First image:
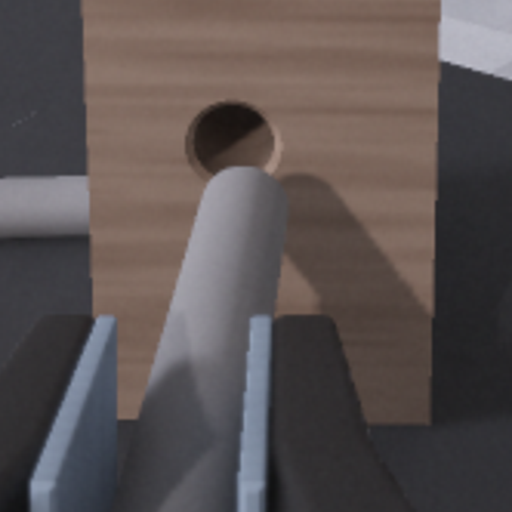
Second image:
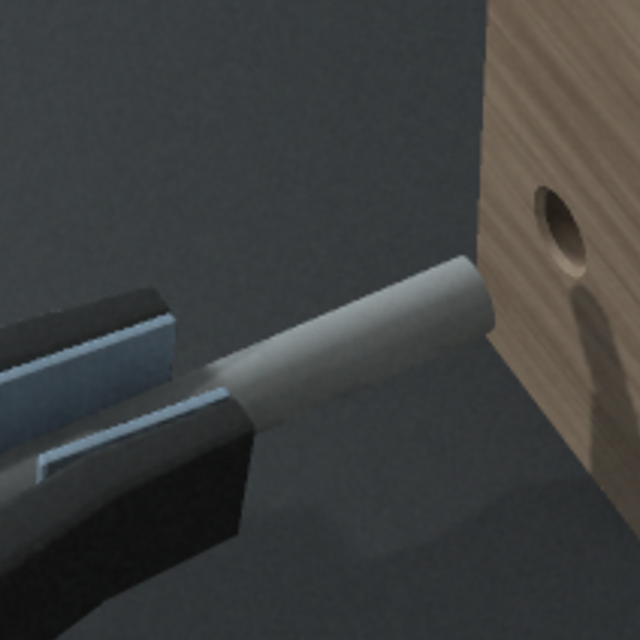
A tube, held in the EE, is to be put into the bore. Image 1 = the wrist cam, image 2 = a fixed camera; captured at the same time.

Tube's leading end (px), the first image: (245, 206)
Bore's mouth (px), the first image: (233, 146)
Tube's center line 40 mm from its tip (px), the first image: (197, 428)
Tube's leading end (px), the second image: (475, 294)
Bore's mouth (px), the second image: (559, 232)
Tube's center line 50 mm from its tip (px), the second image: (140, 439)
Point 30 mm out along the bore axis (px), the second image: (370, 322)
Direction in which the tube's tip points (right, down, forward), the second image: [0.88, -0.42, 0.23]
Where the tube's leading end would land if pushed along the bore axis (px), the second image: (569, 249)
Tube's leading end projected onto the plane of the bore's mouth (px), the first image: (252, 152)
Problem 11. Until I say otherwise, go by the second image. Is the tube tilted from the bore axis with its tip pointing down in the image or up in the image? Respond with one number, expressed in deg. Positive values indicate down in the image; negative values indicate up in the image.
2
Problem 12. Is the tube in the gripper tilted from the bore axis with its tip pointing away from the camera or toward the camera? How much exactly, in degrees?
Toward, 1°
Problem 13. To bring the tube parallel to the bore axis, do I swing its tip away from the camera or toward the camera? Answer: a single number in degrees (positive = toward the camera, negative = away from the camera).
-1
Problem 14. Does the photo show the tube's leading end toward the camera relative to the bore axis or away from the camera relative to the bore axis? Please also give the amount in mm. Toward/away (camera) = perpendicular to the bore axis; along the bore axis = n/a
Toward, 0.7 mm
